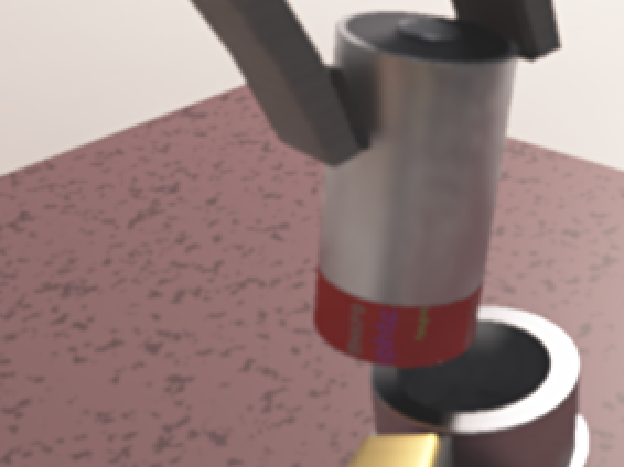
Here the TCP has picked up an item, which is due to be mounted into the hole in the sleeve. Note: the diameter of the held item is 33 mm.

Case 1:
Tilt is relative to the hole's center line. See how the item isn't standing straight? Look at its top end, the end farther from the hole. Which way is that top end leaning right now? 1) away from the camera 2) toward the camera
1
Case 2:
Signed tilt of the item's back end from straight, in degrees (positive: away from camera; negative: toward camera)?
+3°
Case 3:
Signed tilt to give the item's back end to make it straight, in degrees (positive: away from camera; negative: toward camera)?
-3°
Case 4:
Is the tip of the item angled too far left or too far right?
Too far left
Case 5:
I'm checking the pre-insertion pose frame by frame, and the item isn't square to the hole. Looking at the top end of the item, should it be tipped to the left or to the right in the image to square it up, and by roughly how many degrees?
To the left, about 10°
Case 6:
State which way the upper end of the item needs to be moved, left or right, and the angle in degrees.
Left, 10 degrees
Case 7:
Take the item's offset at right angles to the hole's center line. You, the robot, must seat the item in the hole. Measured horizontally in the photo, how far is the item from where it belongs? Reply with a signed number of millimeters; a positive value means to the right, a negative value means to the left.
-15.9 mm
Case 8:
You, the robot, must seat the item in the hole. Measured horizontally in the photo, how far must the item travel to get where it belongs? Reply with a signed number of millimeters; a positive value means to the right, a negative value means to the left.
+15.9 mm
